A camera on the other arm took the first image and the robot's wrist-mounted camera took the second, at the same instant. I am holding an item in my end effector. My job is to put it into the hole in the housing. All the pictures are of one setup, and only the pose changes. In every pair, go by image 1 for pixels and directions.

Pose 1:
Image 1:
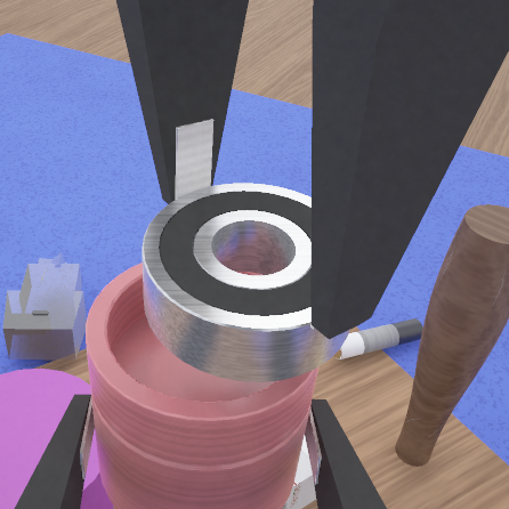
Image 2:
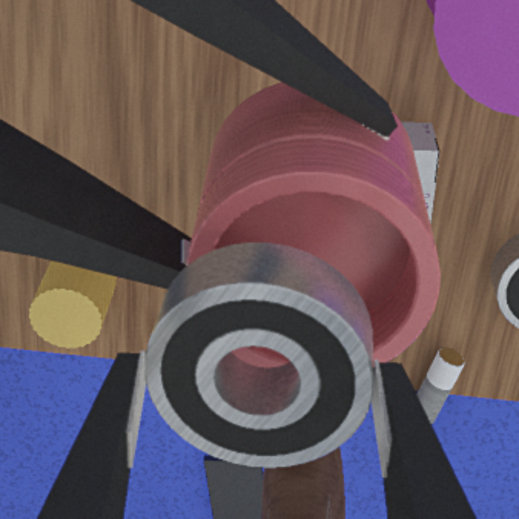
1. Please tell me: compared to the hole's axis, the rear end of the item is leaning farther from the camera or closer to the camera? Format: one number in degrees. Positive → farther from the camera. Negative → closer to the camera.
-3
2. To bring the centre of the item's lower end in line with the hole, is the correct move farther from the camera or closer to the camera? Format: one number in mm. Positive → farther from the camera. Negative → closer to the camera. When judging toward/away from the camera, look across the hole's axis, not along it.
4.3
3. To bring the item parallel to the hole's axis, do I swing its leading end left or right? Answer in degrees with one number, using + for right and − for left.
0
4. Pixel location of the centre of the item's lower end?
[247, 298]

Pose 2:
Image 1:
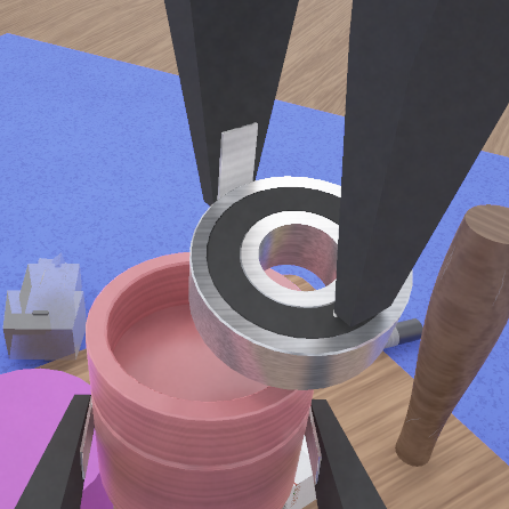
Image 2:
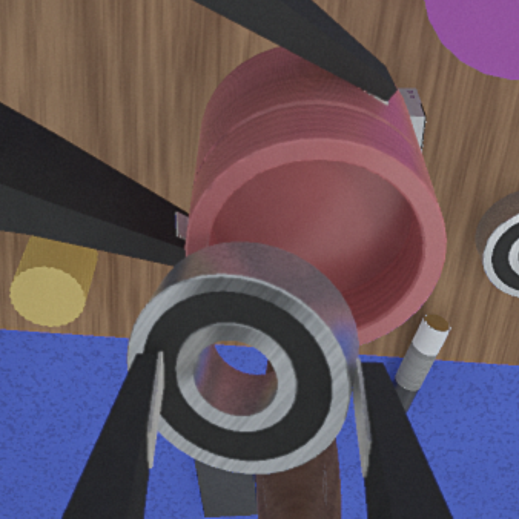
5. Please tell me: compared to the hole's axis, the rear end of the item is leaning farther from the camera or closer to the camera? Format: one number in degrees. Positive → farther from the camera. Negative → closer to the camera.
-15
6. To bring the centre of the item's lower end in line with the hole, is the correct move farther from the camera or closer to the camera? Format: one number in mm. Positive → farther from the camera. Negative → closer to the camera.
0.8
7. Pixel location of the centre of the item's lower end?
[290, 296]

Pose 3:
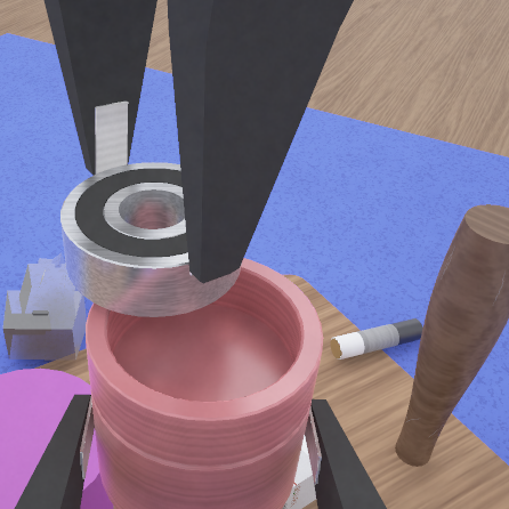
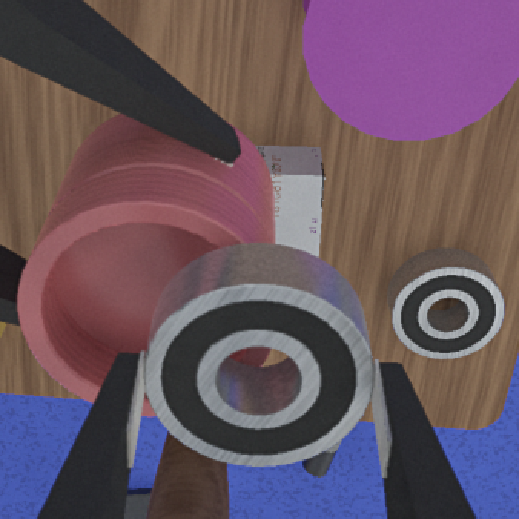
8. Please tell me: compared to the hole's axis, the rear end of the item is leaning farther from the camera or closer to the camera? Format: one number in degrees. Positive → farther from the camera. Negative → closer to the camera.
0
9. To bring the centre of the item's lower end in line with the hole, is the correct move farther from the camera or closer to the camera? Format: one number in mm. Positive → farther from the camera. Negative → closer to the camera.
-17.3
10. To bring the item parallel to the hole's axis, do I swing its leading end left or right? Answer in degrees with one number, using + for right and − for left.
0
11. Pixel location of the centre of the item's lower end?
[154, 256]
